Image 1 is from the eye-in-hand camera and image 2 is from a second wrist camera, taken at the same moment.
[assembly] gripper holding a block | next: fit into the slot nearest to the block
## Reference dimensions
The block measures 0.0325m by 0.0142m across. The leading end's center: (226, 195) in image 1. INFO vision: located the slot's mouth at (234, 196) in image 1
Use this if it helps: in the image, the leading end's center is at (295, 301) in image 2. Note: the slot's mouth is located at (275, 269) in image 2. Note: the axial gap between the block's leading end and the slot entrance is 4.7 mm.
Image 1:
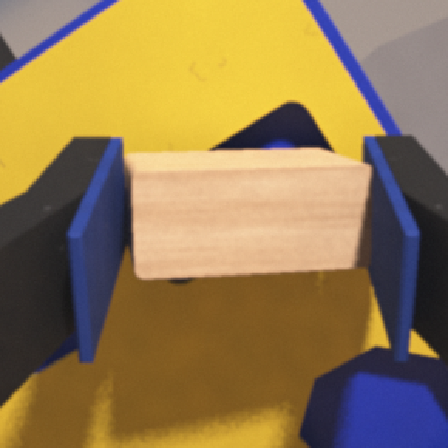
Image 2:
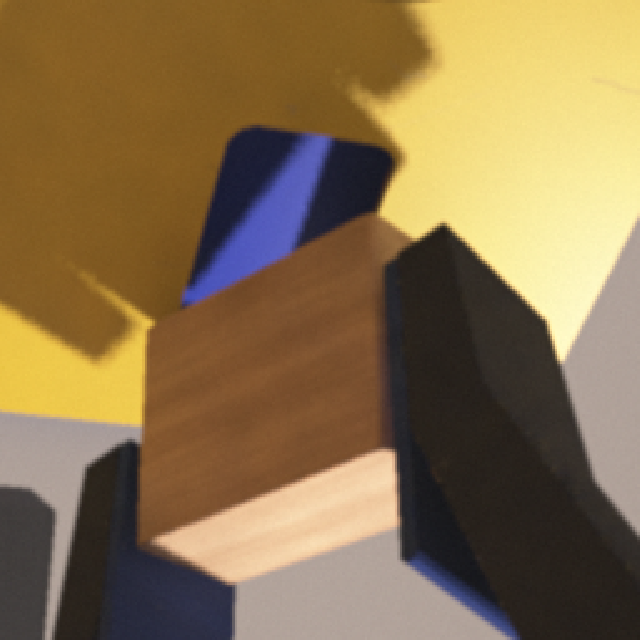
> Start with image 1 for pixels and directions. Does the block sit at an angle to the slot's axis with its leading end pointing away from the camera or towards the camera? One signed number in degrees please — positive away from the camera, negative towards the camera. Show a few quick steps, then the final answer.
Leading end at (226, 195)
20 mm back along its center line: (249, 215)
If it were straight, that would be at (215, 235)
The difference has a component of 25.7 px towards the camera
At about 6.9 px/mm, that's 25.7 / 6.9 = 3.7 mm
Its rear end leans asin(3.7 / 20) = 11° that way, so its leading end points away from the camera
=> 11

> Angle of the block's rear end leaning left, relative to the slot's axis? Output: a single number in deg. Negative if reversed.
-11

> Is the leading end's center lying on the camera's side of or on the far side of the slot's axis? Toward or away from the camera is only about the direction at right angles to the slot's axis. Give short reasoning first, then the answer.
Image 1: leading end at (226, 195), slot at (234, 196)
Image 2: leading end at (295, 301), slot at (275, 269)
Let g be the gap along the axis, d the offset away from image 1's camera, and s the offset to the right in image 1
s ≈ -1.3 mm
In image 1 it looks 0.1 mm out along the axis: 0.29 g + 0.96 d + 0.02 s = 0.1
In image 2 it looks 3.6 mm out along the axis: 0.66 g - 0.68 d + 0.31 s = 3.6
Solving: g = 4.7 mm, d = -1.3 mm
=> Camera's side

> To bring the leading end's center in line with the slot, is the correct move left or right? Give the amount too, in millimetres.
1.3 mm right

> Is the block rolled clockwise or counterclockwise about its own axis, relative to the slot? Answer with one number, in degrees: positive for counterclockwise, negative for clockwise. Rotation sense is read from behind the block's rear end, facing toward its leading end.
-33
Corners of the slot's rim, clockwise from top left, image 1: (115, 207), (298, 93), (355, 184), (174, 291)
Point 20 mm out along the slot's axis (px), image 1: (225, 235)
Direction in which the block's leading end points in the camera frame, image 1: [-0.15, -0.12, 0.98]
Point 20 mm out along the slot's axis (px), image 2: (291, 405)
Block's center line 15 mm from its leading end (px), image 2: (297, 428)
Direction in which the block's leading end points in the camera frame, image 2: [-0.02, -0.90, 0.44]
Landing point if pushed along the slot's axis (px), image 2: (292, 271)
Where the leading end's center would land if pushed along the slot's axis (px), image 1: (228, 187)

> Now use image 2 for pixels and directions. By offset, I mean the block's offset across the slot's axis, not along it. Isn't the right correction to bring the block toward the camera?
Yes
